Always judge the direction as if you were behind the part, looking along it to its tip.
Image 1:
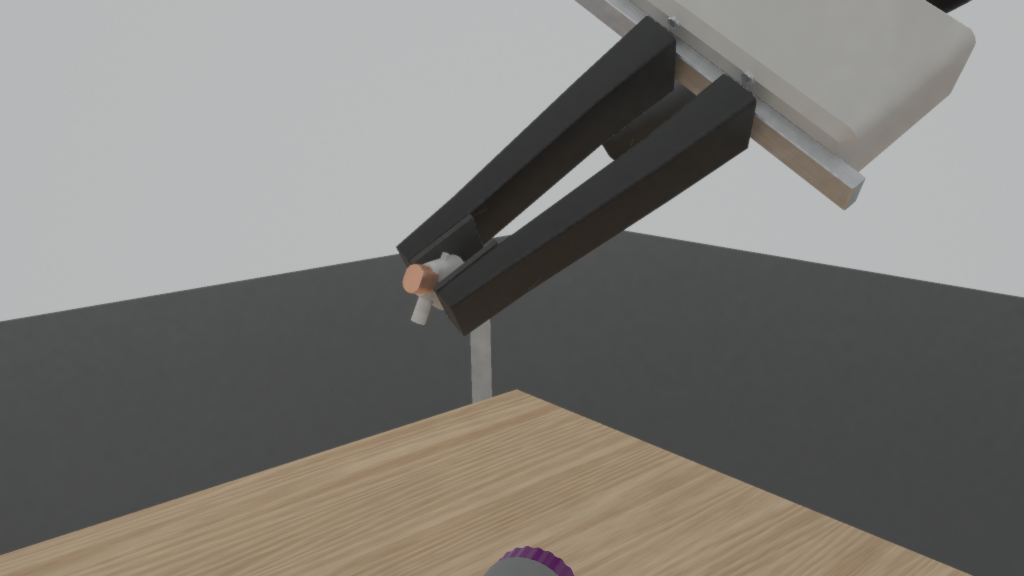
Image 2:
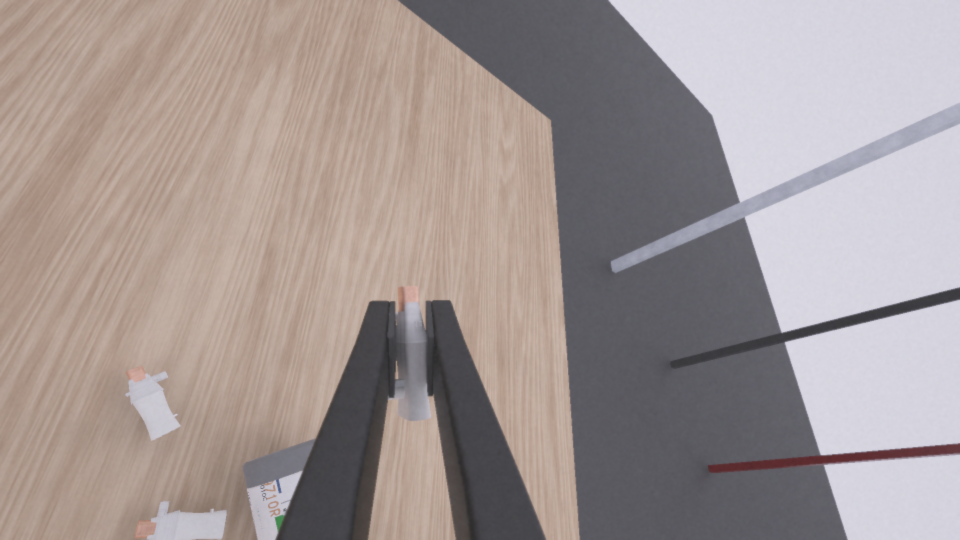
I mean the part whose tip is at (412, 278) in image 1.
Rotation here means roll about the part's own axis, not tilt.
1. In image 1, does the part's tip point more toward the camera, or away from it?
toward
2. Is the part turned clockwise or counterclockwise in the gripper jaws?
clockwise
